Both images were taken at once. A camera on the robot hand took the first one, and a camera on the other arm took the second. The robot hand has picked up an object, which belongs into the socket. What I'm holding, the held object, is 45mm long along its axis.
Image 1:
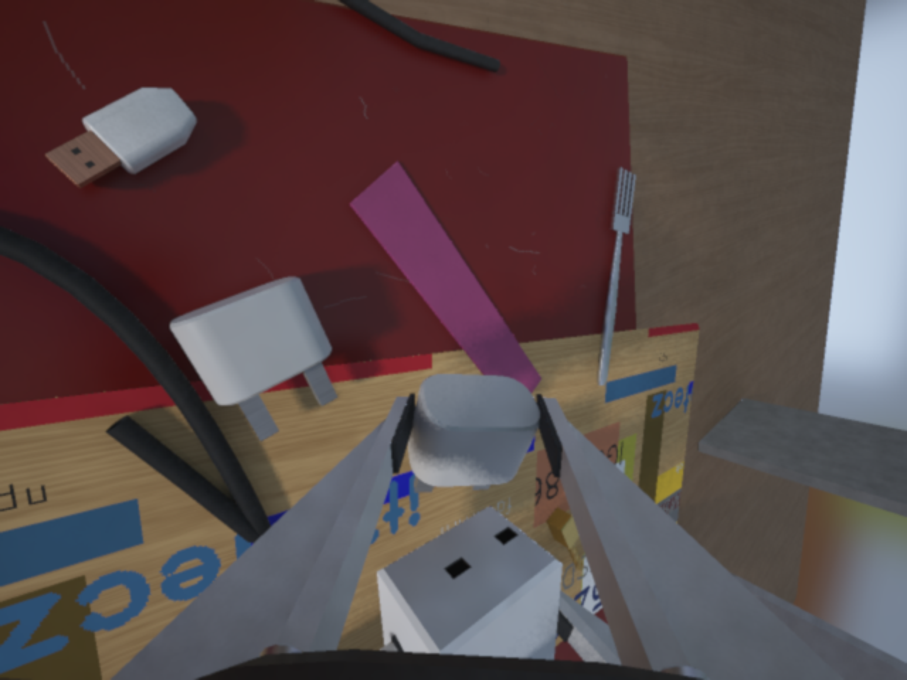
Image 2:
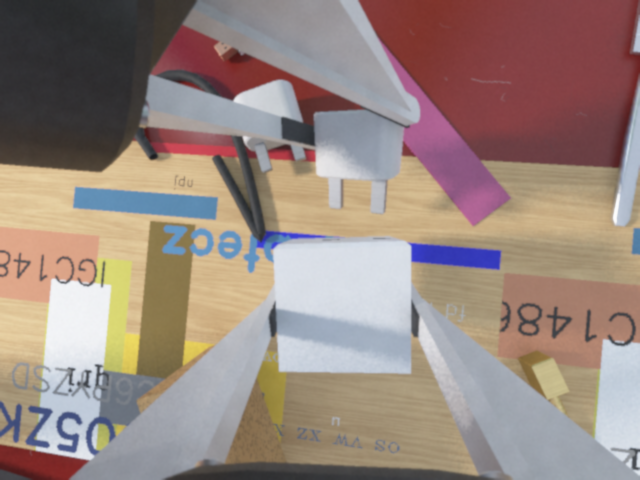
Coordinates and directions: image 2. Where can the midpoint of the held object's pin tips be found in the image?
(356, 210)

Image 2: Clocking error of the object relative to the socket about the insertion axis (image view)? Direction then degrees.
CW 24 deg

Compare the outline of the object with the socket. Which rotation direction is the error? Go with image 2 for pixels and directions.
Clockwise

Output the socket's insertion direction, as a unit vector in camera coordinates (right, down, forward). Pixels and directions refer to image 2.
[0.03, 1.00, 0.09]

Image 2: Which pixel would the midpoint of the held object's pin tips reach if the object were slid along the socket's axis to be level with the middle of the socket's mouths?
(357, 236)

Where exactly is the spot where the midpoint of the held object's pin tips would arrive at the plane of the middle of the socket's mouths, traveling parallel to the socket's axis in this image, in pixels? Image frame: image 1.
(452, 515)

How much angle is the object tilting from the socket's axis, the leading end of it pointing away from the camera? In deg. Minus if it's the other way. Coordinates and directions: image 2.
+21

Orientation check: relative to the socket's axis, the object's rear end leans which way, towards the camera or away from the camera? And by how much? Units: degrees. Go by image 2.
Towards, 21°

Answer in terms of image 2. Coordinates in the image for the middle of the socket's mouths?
(356, 239)

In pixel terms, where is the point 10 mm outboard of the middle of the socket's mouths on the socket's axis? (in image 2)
(355, 216)

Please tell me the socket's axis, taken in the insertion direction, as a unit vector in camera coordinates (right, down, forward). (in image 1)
[0.02, 0.95, 0.31]

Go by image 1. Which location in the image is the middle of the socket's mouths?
(483, 550)

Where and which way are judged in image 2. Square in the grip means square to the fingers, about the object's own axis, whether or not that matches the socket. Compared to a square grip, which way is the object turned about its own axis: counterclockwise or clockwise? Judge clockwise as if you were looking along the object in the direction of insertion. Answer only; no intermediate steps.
Counterclockwise

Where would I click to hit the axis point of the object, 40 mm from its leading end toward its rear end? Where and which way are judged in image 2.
(358, 123)

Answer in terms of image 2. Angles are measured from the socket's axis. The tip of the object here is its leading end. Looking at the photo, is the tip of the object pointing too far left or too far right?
It's pointing too far left.

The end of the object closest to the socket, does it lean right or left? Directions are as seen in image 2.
It leans left.

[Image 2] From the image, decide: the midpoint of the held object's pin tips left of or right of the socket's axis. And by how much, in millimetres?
Right, 0.4 mm

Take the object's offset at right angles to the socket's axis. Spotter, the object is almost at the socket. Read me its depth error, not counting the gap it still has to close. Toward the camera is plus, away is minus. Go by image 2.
-19.8 mm

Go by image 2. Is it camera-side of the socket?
No.

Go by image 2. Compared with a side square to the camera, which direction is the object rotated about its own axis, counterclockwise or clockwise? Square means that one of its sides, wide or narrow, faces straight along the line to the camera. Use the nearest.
Clockwise

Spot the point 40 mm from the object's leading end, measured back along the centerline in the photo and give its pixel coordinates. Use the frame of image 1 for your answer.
(477, 410)

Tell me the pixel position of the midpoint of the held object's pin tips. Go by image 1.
(451, 487)

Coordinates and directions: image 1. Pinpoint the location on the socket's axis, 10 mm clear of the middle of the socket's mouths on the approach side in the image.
(483, 527)
